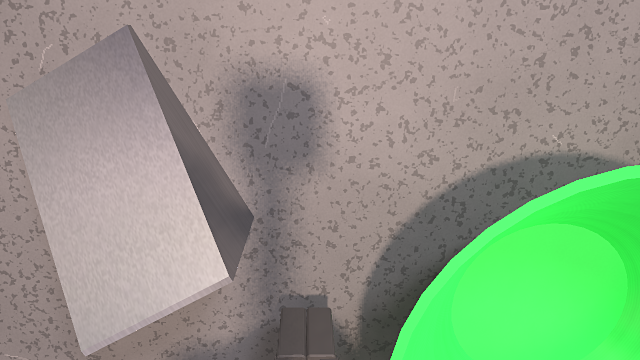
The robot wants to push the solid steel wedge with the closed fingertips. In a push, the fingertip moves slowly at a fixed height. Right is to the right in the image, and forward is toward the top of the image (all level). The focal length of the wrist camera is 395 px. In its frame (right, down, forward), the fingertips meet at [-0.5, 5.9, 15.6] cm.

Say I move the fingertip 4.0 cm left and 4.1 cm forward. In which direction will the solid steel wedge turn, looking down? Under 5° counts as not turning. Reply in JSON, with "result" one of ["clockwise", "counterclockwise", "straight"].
{"result": "straight"}
